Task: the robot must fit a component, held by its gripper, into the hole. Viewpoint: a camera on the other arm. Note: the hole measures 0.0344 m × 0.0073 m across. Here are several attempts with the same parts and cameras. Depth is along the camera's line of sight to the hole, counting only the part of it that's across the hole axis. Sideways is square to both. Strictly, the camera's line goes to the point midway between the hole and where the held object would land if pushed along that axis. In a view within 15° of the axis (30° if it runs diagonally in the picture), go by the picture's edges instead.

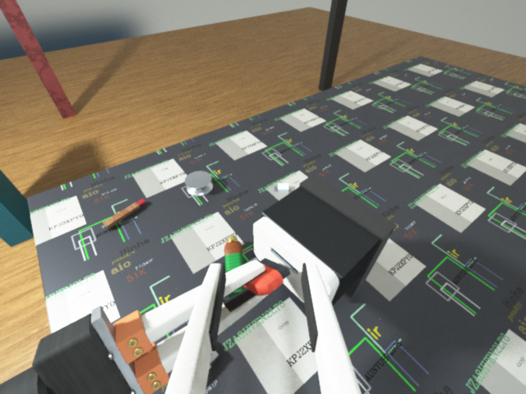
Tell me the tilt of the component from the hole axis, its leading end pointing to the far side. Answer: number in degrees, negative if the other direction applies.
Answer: 4.3
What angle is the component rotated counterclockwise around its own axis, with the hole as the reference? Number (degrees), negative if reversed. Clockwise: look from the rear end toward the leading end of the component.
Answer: 29.8

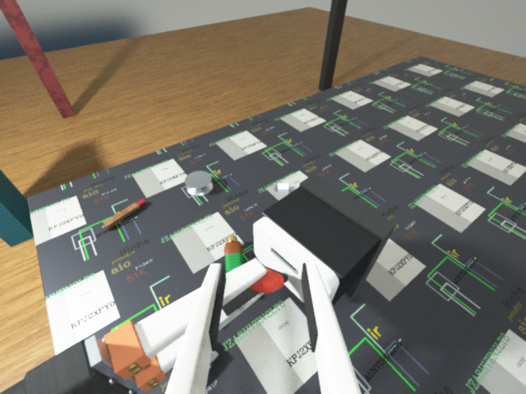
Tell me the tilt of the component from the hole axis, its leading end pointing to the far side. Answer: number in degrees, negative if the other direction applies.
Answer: 32.8
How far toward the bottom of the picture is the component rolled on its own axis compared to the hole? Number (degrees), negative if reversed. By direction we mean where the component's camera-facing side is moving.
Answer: -21.7

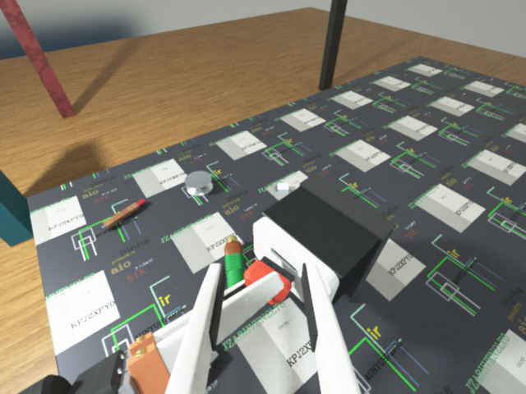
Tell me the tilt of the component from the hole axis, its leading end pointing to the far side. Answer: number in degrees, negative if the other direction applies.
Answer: 18.6
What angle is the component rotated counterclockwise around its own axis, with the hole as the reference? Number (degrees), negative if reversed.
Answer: -5.1

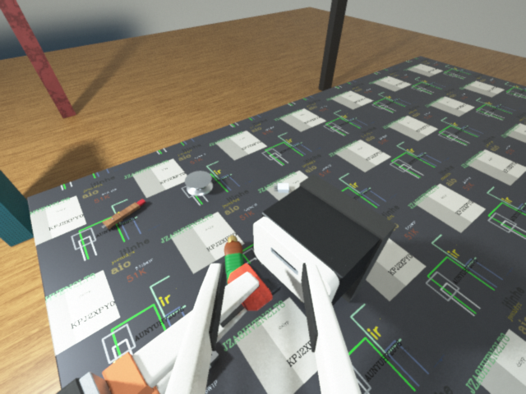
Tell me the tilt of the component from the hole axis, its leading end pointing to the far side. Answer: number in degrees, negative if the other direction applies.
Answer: -1.9
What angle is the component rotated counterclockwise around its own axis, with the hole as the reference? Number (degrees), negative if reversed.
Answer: 0.0

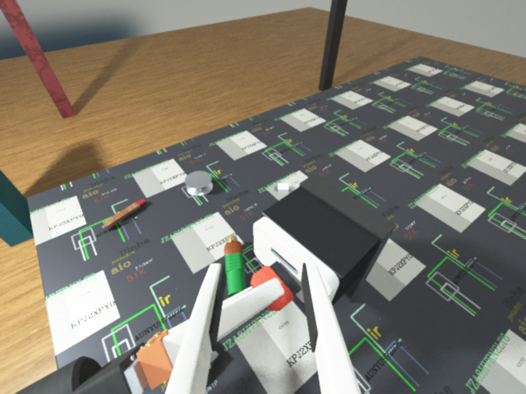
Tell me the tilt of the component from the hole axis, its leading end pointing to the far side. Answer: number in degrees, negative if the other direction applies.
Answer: -7.3
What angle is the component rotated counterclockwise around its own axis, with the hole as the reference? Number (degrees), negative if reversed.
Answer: -1.2

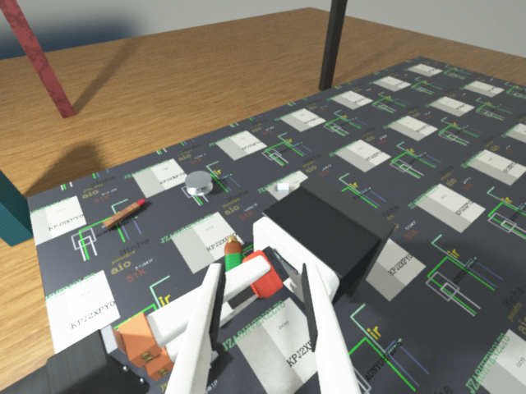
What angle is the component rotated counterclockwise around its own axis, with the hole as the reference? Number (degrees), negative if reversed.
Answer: -30.3

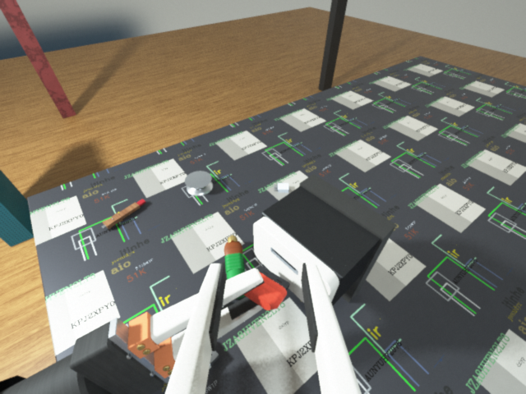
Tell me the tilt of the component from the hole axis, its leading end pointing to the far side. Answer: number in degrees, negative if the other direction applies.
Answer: 19.0
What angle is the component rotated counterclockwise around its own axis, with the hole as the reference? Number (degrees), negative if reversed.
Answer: -0.5

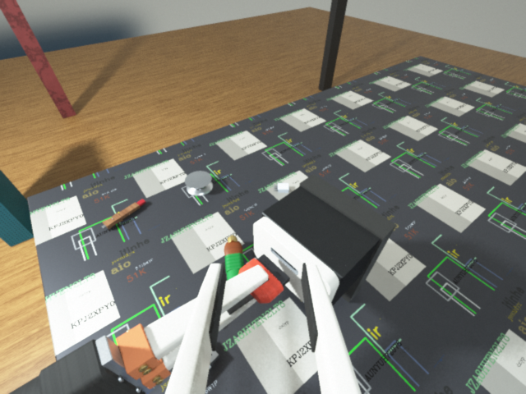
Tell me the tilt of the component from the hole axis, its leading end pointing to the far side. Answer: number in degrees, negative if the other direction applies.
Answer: 0.0
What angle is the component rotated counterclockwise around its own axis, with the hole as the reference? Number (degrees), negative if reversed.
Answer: 0.0
